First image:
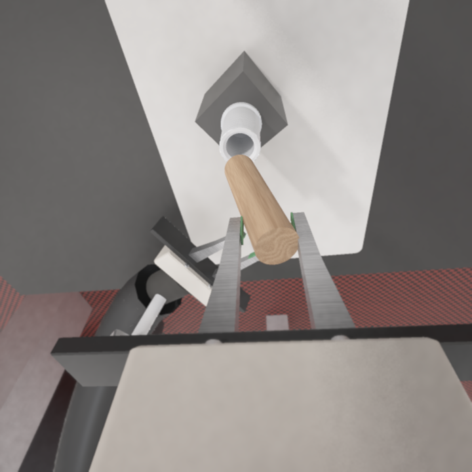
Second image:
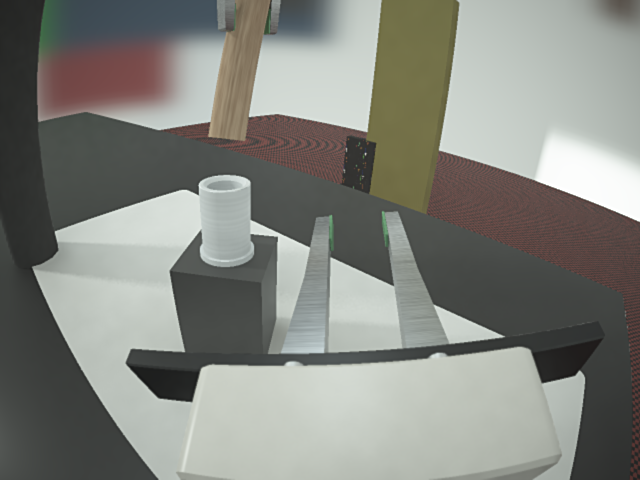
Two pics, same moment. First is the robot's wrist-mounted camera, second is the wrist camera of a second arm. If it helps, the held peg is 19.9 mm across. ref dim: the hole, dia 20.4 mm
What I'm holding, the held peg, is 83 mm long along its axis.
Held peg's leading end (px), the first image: (239, 169)
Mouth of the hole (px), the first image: (240, 148)
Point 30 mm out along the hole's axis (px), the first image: (238, 169)
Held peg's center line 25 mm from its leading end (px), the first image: (247, 186)
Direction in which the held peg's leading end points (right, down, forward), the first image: [-0.18, -0.58, 0.80]
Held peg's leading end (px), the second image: (226, 138)
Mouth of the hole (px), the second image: (224, 182)
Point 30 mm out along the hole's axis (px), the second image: (224, 130)
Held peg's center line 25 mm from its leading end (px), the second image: (233, 92)
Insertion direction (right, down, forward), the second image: [-0.08, 0.88, 0.46]
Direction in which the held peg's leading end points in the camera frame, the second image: [-0.16, 0.96, 0.24]
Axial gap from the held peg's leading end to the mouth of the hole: 26 mm
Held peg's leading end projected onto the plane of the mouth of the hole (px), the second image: (227, 183)
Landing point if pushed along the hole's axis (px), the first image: (240, 151)
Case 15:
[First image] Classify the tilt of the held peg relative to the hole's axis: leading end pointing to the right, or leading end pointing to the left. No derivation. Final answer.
Left
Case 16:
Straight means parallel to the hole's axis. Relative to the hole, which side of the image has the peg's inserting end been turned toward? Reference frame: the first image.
Left
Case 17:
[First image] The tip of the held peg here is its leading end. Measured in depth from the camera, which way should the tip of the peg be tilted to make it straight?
Toward the camera
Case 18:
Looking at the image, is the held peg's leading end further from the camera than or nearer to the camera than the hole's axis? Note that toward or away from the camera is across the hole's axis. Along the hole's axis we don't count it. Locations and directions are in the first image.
Further
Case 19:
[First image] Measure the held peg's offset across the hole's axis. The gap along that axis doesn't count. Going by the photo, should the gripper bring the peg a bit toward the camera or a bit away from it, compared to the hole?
A bit toward the camera, 2 mm.
